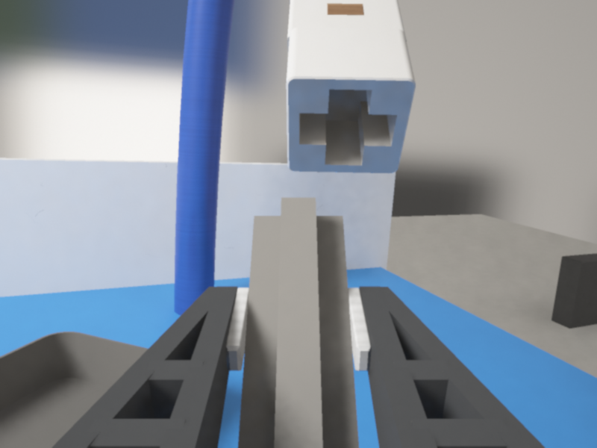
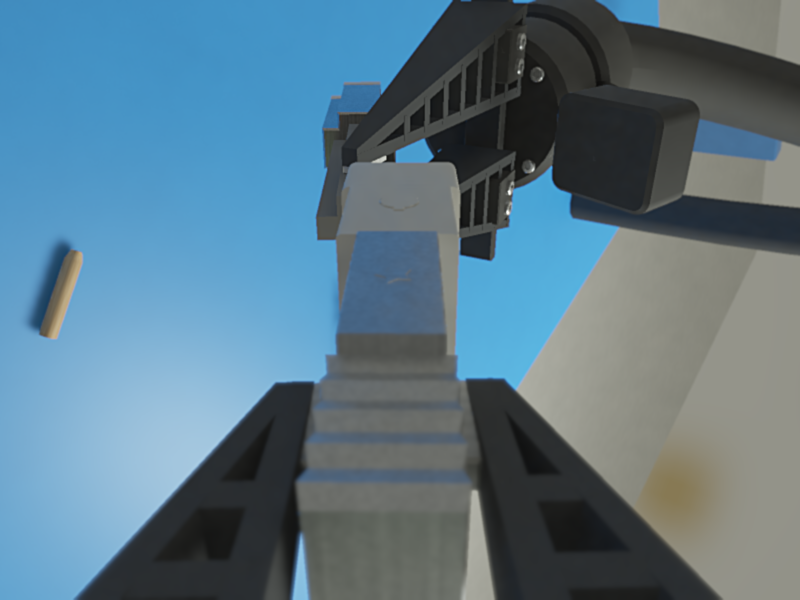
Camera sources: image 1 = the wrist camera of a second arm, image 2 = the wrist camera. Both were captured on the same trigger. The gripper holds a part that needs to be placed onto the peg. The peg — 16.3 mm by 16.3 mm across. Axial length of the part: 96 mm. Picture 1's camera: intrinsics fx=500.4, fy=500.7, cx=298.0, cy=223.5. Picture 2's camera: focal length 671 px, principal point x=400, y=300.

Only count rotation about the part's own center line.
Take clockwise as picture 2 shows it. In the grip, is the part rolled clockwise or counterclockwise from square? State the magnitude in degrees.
0.0 deg
